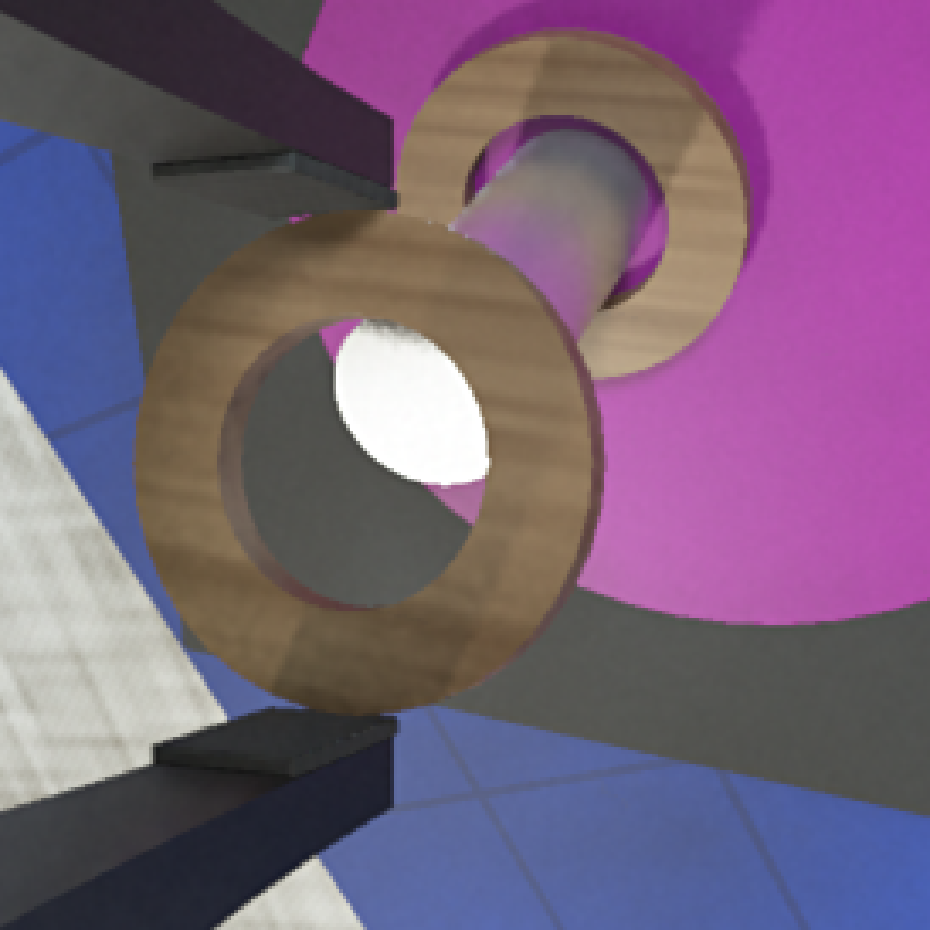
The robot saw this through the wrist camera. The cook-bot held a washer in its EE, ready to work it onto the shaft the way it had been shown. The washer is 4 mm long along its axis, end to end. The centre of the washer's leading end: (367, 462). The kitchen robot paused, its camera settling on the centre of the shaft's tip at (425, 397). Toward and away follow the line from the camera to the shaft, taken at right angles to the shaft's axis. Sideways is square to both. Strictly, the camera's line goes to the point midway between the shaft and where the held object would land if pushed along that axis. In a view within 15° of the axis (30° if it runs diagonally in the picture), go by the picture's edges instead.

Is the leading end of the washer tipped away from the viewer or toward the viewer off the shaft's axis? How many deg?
23° away
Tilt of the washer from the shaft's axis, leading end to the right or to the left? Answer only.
Right
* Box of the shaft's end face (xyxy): [335, 307, 519, 482]
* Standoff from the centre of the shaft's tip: 14.4 mm
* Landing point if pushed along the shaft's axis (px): (424, 388)
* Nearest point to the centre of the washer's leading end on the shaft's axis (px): (368, 472)
